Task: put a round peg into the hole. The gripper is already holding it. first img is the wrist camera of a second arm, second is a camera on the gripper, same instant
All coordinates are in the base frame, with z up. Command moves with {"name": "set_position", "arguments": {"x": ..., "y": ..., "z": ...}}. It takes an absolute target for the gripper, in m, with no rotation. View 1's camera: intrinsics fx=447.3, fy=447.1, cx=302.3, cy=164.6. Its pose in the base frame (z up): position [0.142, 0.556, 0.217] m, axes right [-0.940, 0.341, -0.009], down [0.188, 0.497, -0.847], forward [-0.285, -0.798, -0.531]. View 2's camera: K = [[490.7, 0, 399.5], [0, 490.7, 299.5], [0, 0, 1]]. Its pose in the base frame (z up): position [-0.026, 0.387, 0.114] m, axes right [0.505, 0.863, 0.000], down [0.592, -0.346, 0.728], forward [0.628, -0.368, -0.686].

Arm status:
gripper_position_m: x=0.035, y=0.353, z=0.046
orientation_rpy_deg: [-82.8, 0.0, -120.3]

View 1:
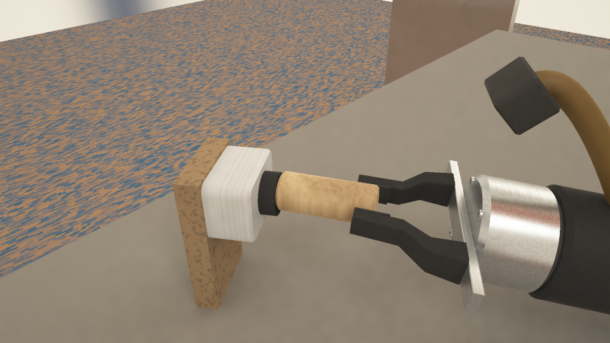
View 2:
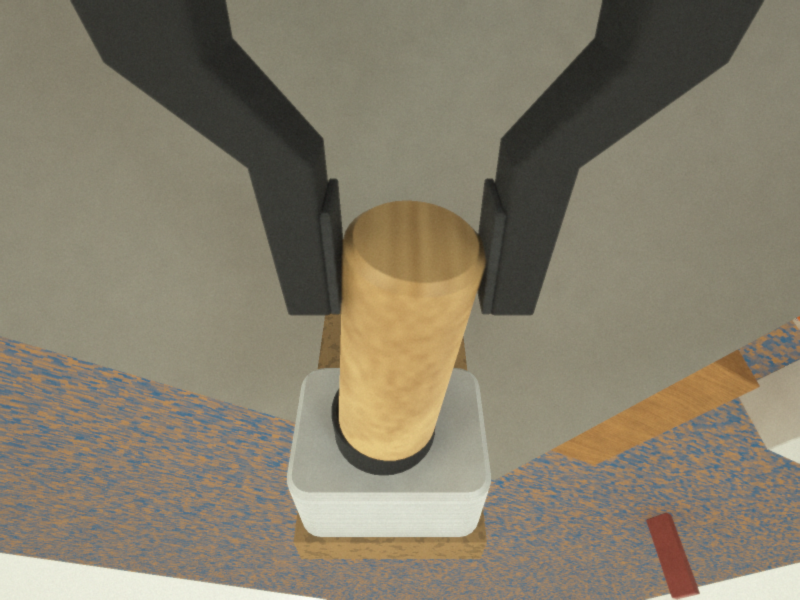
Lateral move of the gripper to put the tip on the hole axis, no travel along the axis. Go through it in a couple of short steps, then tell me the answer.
Now at x=0.035, y=0.353, z=0.046
Move by x=0.000, y=-0.001, z=-0.004
x: 0.035 + 0.000 = 0.035
y: 0.353 - 0.001 = 0.352
z: 0.046 - 0.004 = 0.042
Answer: {"name": "set_position", "arguments": {"x": 0.035, "y": 0.352, "z": 0.042}}
